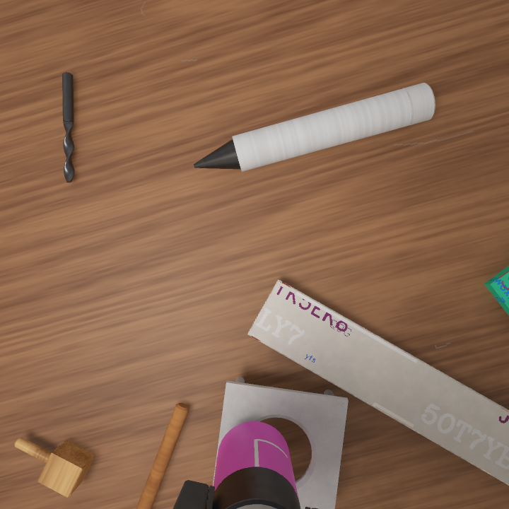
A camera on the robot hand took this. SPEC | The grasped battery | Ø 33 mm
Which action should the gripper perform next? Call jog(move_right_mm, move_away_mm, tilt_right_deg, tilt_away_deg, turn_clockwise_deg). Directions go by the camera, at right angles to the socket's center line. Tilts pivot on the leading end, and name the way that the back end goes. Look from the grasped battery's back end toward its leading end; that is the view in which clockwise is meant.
jog(10.8, 1.5, -3, -2, 0)
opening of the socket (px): (276, 454)
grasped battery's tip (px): (253, 456)
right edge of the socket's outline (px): (312, 456)
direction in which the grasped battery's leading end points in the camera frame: [-0.02, -0.02, 1.00]
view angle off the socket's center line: 24 degrees
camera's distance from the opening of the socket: 22.4 cm
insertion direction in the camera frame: [0.04, 0.03, 1.00]
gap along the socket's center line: 7 mm
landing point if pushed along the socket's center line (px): (254, 450)
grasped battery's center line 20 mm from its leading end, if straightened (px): (251, 478)
